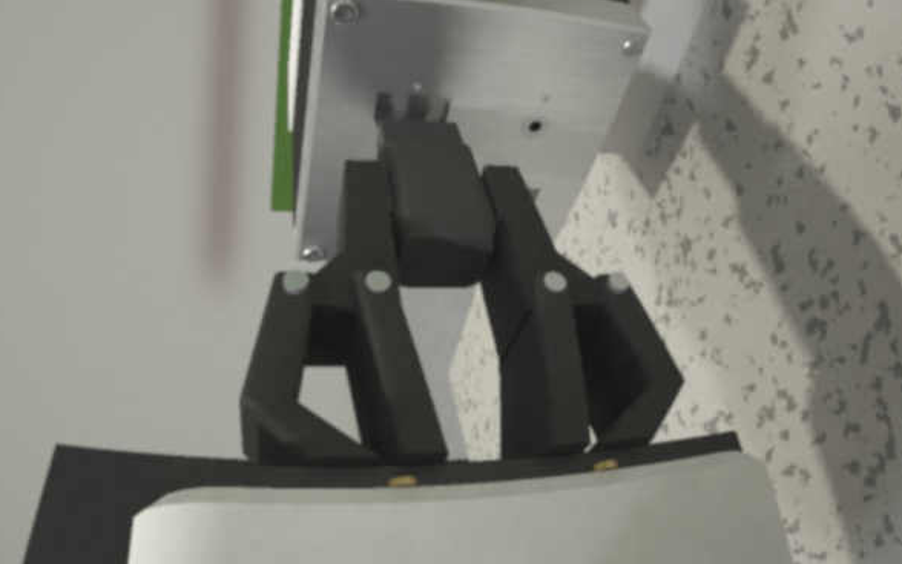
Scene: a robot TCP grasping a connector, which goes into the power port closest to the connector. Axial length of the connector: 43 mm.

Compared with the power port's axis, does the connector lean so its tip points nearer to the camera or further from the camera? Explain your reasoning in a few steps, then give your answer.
If it were straight, the connector would be seen about 40° from end-on
It's seen about 38° from end-on
Its rear end leans 40 - 38 = 2° nearer to the camera, so its tip points further from the camera
Final answer: Further
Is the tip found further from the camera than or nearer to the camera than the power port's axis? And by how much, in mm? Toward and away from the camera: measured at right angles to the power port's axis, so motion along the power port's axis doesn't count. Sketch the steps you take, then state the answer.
Tip at [414, 141], power port at [410, 116]
Gap along the axis ≈ 8.5 mm
Pushed straight in, it lands at [409, 122]
Its miss has a component of 5.6 px further from the camera
Scale that way ≈ 2.85 px/mm
Offset = 5.6 / 2.85 = 2.0 mm
Final answer: Further, 2.0 mm
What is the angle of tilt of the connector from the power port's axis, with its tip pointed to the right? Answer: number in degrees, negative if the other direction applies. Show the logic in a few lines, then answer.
Tip at [414, 141]
30 mm back along its center line: [433, 220]
If it were straight, that would be at [432, 223]
The difference has a component of 1.4 px to the right
At about 4.28 px/mm, that's 1.4 / 4.28 = 0.3 mm
Its rear end leans asin(0.3 / 30) = 1° that way, so its tip points to the left
Final answer: -1
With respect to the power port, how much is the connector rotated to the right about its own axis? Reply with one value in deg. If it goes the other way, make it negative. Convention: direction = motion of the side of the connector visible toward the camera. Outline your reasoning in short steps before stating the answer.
Across its tip, its midline runs from [376, 140] to [451, 143]
Matched to the power port, that would run from [376, 139] to [450, 144]
So it's rolled about 2° to the left
Final answer: -2
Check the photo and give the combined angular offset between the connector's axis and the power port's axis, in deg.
2°
